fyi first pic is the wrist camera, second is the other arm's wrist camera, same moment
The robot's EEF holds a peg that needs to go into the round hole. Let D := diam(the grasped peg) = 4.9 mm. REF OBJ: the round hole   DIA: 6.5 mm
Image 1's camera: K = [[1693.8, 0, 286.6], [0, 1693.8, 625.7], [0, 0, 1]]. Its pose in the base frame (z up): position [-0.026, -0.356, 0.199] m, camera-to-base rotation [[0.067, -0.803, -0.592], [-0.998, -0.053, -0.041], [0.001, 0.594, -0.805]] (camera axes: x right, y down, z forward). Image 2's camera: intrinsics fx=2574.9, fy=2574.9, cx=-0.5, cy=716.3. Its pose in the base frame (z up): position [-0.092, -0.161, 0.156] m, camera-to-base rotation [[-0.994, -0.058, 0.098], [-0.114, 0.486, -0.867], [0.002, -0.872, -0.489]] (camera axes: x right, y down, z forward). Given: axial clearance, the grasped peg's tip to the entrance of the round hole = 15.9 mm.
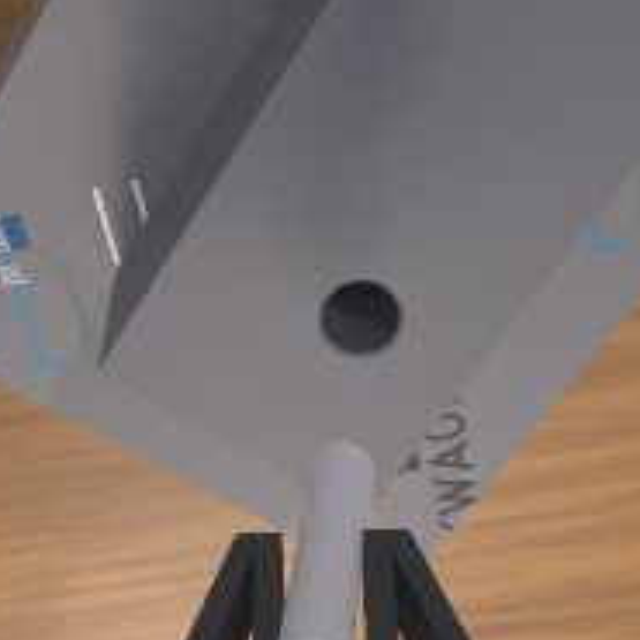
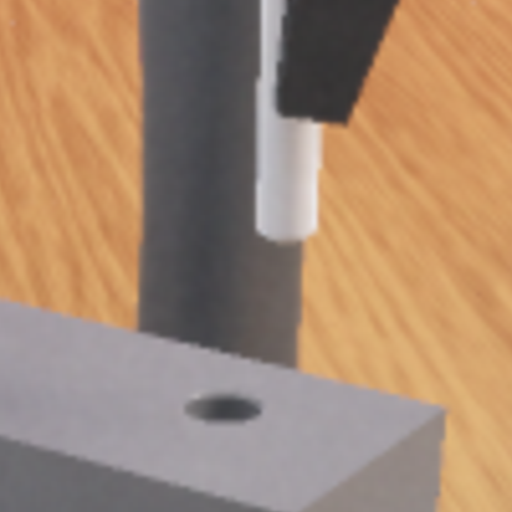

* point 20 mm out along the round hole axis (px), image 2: (233, 177)
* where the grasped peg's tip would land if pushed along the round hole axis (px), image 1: (338, 367)
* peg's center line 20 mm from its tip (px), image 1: (320, 613)
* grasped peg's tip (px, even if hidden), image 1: (343, 466)
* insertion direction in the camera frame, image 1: [0.00, -0.59, 0.80]
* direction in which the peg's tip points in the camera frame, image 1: [0.10, -0.56, 0.82]
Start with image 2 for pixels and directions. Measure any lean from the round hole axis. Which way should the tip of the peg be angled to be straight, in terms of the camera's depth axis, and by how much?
Toward the camera, 6.1°
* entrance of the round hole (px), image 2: (222, 406)
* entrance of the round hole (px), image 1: (360, 319)
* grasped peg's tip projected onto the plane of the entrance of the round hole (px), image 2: (275, 415)
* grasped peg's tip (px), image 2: (286, 233)
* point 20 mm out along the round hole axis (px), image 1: (370, 442)
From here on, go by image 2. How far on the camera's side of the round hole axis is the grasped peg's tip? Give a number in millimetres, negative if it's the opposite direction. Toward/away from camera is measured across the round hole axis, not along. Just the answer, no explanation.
2
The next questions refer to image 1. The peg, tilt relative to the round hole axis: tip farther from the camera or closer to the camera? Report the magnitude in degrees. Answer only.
farther, 2.3 degrees
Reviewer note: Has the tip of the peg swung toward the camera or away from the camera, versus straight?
The tip has swung 2.3° away from the camera.
